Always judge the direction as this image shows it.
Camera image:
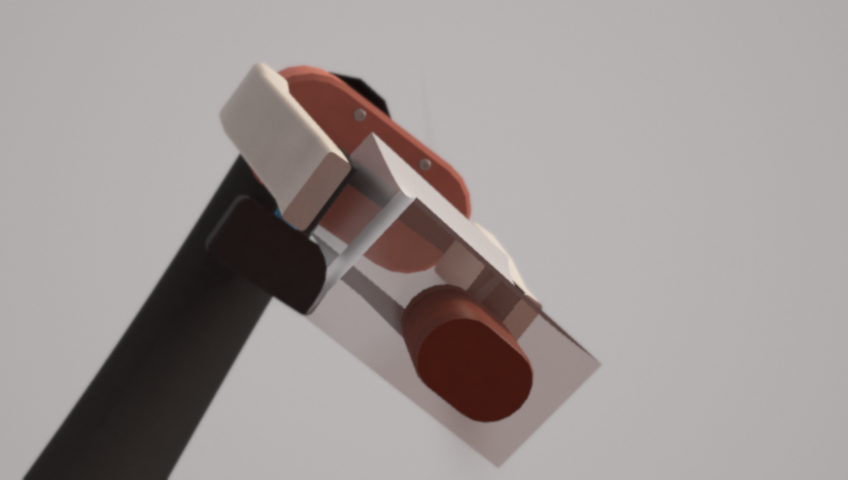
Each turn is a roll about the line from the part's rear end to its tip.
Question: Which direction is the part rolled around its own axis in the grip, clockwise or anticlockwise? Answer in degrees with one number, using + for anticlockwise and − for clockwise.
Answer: -5
